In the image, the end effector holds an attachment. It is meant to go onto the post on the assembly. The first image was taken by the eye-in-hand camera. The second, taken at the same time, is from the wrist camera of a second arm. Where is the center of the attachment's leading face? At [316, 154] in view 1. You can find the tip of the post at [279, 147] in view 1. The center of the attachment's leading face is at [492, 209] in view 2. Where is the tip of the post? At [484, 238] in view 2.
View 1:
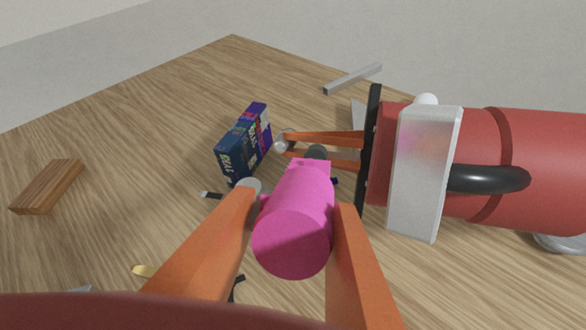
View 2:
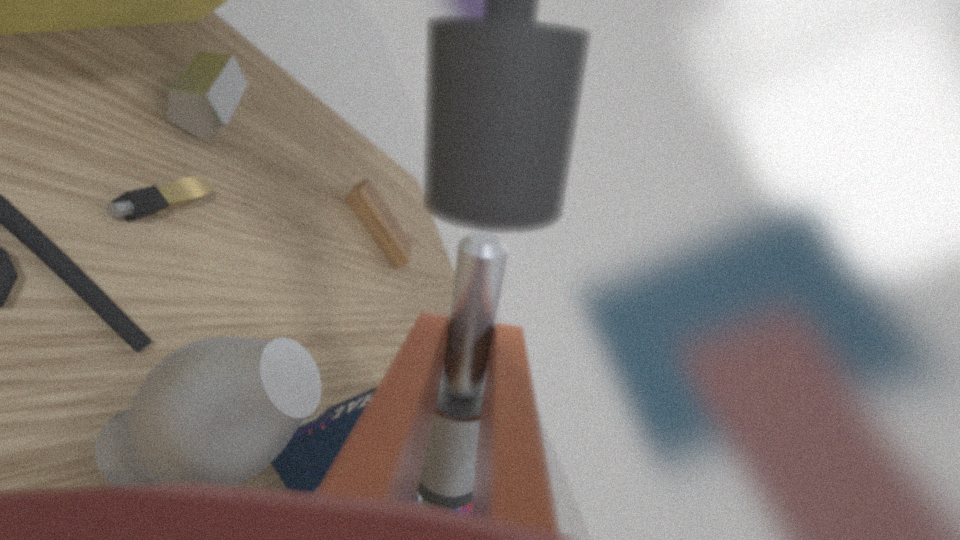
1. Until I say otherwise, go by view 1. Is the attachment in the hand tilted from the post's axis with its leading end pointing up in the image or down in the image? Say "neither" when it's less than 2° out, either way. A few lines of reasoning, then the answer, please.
Leading end at [316, 154]
50 mm back along its center line: [308, 183]
If it were straight, that would be at [316, 177]
The difference has a component of 7.1 px down in the image
At about 2.44 px/mm, that's 7.1 / 2.44 = 2.9 mm
Its back end leans asin(2.9 / 50) = 3° that way, so its leading end points up in the image
Answer: up

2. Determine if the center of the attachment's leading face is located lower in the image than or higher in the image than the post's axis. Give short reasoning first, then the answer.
Leading end at [316, 154], post at [279, 147]
Gap along the axis ≈ 13.6 mm
Pushed straight on, it lands at [316, 150]
Its miss has a component of 2.3 px down in the image
Scale that way ≈ 1.57 px/mm
Offset = 2.3 / 1.57 = 1.5 mm
Answer: lower

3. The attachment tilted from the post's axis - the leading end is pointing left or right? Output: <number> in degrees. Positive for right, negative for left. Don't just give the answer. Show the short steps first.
Leading end at [316, 154]
50 mm back along its center line: [308, 183]
If it were straight, that would be at [316, 177]
The difference has a component of 8.0 px left
At about 2.54 px/mm, that's 8.0 / 2.54 = 3.1 mm
Its back end leans asin(3.1 / 50) = 4° that way, so its leading end points right
Answer: 4
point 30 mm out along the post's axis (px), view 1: [271, 156]
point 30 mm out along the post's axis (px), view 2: [517, 20]
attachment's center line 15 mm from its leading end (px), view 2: [508, 27]
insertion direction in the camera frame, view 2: [-0.13, 0.87, 0.47]
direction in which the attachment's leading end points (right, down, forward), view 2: [-0.07, 0.90, 0.42]
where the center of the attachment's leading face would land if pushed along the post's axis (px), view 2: [474, 325]
